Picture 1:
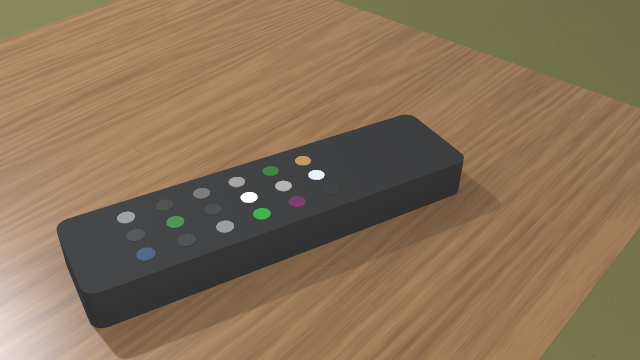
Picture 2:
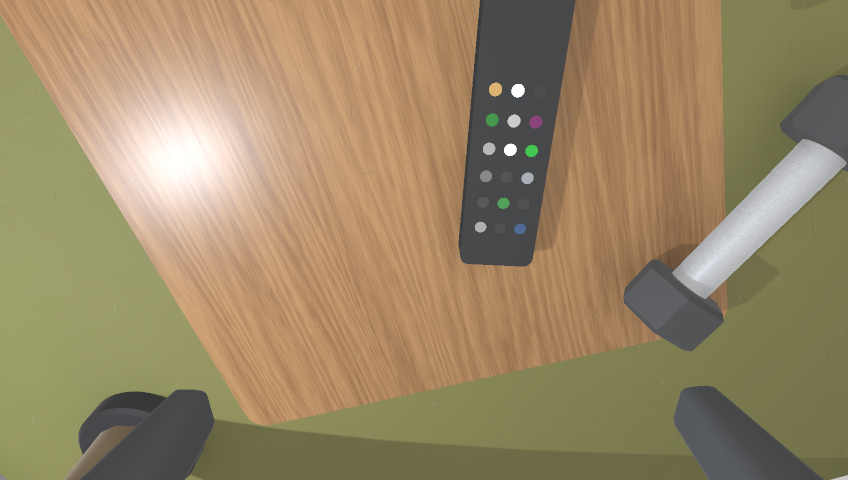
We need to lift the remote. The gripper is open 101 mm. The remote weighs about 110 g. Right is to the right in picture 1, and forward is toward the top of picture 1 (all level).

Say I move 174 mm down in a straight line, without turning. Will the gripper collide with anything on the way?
No.
